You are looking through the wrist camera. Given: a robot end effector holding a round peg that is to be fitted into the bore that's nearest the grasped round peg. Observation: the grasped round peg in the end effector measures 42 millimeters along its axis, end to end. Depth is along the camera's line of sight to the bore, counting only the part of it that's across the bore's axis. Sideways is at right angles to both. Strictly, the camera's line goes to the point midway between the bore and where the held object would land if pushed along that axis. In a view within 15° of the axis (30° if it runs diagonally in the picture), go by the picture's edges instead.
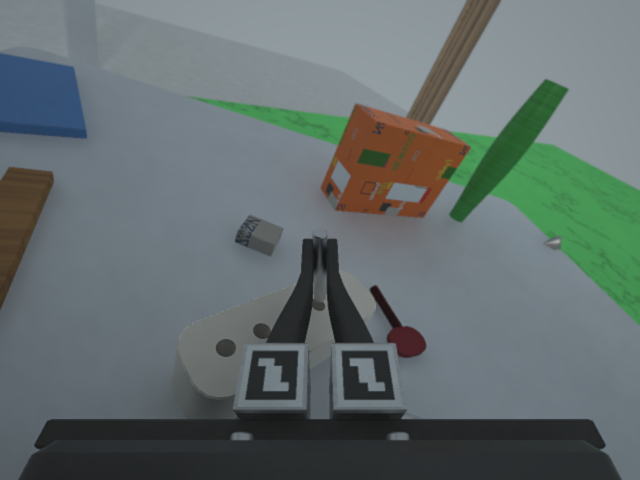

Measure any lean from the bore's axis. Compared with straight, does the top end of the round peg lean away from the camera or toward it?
toward
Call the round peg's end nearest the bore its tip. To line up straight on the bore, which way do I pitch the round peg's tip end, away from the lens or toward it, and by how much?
Toward the lens, 16°
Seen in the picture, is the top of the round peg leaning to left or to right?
left
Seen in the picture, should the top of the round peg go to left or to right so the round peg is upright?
right
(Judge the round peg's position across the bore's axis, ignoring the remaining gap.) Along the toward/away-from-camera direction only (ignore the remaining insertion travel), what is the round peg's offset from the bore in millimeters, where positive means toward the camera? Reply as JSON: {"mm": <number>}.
{"mm": -1.0}
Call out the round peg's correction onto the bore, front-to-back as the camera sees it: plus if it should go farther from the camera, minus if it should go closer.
-1.0 mm
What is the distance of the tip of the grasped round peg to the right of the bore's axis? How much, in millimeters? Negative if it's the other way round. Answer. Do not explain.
-0.7
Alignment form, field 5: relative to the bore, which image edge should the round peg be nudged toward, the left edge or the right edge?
Right edge
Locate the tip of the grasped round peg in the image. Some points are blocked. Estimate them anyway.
(319, 297)
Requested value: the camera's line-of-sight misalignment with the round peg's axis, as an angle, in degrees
34°
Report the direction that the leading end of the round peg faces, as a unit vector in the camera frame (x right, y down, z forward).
[0.00, 0.70, 0.72]
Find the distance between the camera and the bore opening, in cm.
14.8 cm
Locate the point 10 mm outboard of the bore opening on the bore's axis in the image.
(325, 290)
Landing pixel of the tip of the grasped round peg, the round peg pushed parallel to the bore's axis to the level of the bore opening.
(317, 302)
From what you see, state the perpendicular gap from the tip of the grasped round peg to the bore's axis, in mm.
1.3 mm
